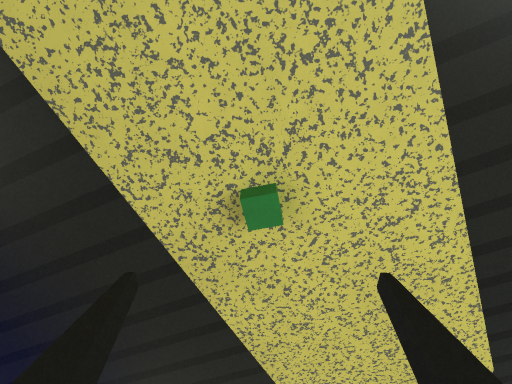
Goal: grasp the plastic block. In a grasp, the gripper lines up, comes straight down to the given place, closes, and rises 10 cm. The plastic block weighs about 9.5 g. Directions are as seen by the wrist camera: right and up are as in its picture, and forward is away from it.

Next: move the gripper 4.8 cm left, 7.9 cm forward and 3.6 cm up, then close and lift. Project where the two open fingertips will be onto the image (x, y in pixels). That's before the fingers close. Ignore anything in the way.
[115, 196] and [265, 196]

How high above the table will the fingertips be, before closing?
0.7 cm

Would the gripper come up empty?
Yes

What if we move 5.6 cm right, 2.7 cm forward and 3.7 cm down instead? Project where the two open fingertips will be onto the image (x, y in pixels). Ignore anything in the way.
[260, 332] and [461, 332]

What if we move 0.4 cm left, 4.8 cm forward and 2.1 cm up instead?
[161, 220] and [338, 221]
